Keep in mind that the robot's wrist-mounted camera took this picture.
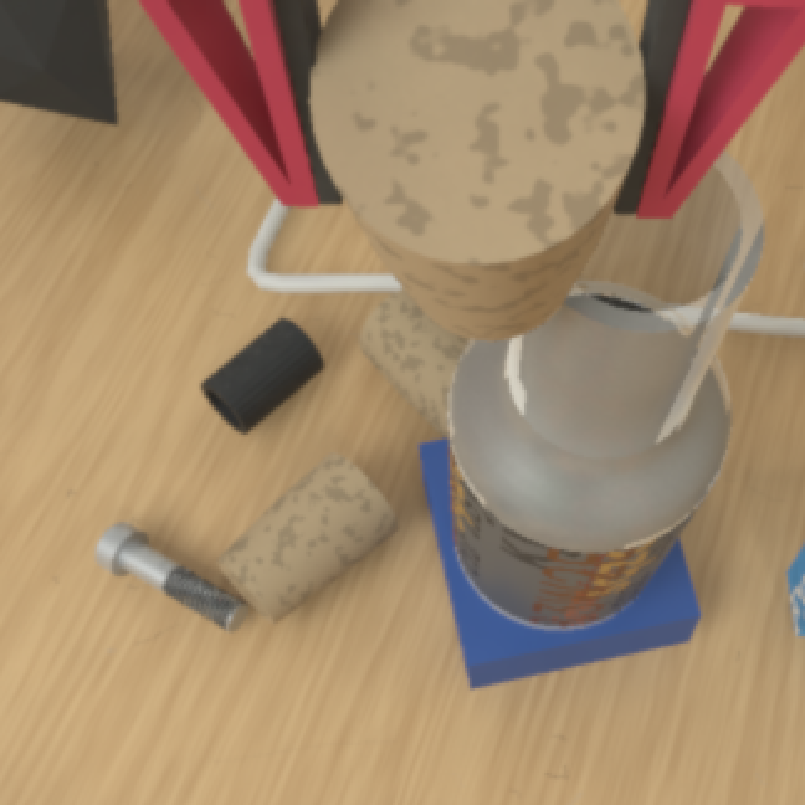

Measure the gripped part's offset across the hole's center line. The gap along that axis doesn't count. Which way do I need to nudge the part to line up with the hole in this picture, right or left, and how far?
Right, 16.5 mm
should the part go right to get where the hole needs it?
yes
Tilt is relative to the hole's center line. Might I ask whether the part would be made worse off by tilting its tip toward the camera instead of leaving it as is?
No
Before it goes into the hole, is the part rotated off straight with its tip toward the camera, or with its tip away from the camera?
It's rotated with its tip away from the camera.
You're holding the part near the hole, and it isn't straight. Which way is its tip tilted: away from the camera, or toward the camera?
away
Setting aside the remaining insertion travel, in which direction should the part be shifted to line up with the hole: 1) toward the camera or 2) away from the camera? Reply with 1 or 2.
2
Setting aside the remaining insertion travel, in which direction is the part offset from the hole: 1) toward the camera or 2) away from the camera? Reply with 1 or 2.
1
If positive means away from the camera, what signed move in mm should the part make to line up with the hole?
+10.4 mm
